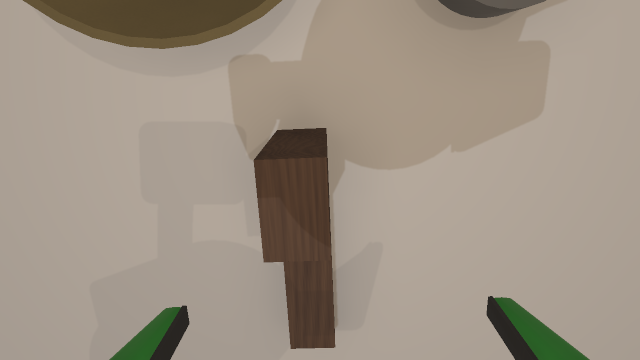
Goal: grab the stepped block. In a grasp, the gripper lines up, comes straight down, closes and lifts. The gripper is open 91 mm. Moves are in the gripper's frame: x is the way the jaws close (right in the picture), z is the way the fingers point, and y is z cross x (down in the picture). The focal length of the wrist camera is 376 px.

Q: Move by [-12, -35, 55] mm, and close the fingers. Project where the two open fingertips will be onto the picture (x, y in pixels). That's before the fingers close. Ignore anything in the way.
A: [194, 161] and [411, 152]

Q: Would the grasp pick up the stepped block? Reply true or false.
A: true

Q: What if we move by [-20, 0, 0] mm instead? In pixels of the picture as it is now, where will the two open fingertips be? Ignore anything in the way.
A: [124, 315] and [419, 307]
